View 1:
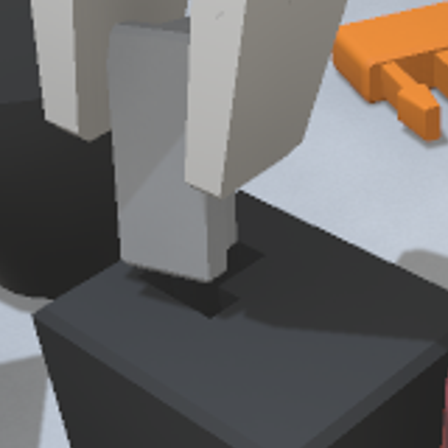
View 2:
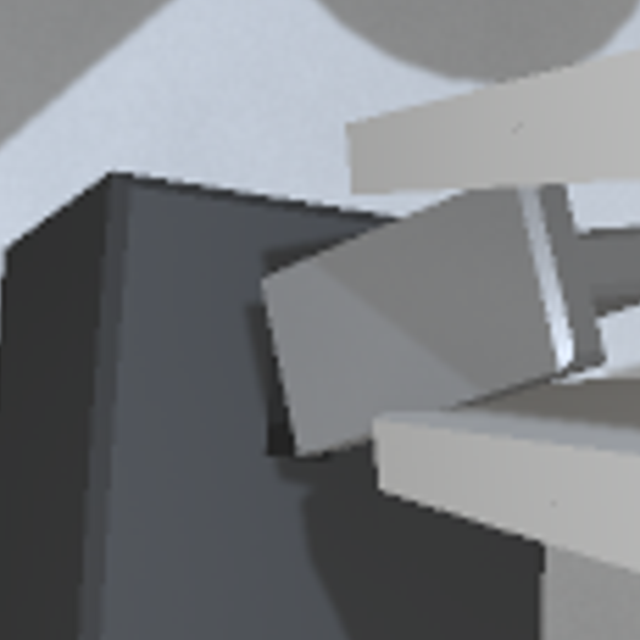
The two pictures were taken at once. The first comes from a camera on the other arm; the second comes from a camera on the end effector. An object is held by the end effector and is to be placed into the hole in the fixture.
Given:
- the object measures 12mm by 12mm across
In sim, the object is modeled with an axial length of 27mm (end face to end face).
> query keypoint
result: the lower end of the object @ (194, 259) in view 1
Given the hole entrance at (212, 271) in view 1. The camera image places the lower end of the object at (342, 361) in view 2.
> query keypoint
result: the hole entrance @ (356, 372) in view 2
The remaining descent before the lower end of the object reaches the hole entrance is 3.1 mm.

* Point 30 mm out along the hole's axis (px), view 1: (176, 32)
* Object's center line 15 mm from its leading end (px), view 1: (188, 132)
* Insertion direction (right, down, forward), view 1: [0.05, 0.73, 0.69]
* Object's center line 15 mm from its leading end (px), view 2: (486, 307)
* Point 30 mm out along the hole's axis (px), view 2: (569, 301)
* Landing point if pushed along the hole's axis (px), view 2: (324, 367)
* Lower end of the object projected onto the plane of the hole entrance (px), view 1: (197, 281)

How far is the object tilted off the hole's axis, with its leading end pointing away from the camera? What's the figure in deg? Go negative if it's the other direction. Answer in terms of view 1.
-14

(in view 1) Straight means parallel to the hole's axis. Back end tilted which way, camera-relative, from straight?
Away from the camera.

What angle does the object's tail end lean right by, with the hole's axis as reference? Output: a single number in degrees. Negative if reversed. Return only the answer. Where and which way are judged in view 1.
+6

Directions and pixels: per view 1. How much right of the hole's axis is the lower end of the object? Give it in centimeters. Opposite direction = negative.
-0.20

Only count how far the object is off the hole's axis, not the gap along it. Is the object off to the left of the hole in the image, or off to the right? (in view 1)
It's off to the left.

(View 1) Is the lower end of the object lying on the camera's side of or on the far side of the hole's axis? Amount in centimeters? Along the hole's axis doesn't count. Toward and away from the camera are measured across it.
0.14 cm to the camera's side

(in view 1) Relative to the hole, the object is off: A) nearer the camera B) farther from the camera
A

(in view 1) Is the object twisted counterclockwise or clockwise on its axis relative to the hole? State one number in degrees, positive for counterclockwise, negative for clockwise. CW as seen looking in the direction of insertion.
+15

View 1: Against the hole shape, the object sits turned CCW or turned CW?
CCW

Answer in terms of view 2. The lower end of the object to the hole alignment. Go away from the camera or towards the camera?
Away

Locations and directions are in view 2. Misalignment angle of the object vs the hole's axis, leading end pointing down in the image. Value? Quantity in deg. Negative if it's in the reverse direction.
+1
